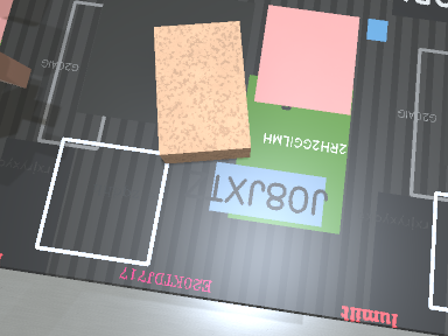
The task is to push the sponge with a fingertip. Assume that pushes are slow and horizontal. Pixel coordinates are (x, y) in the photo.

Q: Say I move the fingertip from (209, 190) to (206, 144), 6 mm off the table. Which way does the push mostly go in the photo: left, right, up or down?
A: up

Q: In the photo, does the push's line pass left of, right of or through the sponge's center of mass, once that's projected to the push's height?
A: Through it

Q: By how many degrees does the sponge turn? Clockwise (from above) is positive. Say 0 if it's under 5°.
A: 0
